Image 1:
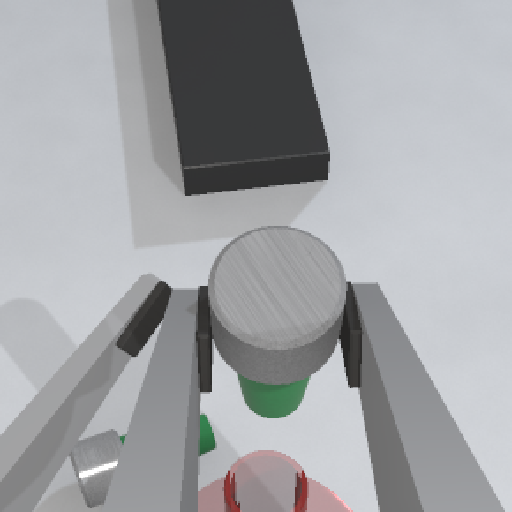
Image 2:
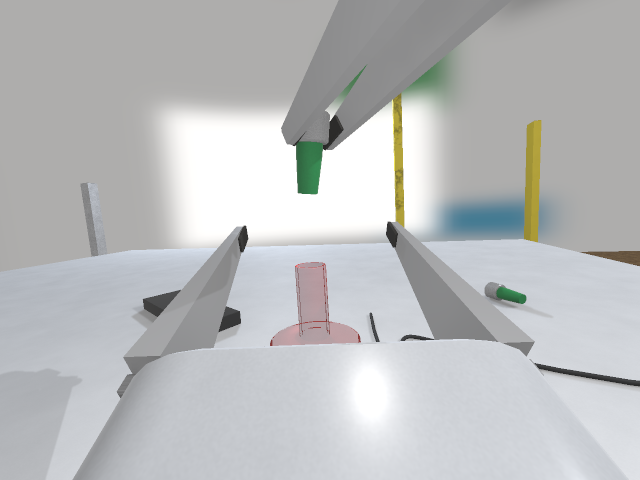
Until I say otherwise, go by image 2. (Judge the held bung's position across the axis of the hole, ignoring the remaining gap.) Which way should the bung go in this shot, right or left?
It should go left.
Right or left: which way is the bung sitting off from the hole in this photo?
right
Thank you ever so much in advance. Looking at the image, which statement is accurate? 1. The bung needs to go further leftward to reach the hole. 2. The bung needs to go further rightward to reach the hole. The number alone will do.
1
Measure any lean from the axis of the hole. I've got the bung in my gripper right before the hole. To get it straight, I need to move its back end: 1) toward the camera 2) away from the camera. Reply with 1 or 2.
2
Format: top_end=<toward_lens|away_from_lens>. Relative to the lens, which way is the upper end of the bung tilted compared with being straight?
top_end=toward_lens
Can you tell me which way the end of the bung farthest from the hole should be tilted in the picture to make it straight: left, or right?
Left
